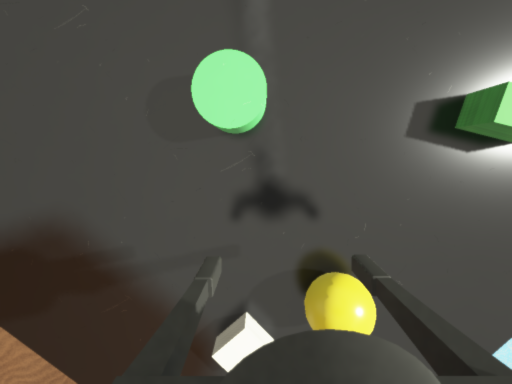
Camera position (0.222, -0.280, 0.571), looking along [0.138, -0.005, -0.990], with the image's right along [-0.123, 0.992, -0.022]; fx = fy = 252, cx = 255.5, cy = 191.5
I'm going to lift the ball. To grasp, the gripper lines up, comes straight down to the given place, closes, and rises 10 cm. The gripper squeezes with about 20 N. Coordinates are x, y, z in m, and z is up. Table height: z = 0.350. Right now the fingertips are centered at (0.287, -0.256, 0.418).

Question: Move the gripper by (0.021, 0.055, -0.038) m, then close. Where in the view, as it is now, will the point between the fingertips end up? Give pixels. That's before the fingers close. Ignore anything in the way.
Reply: (346, 277)

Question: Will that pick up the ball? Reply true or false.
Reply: false
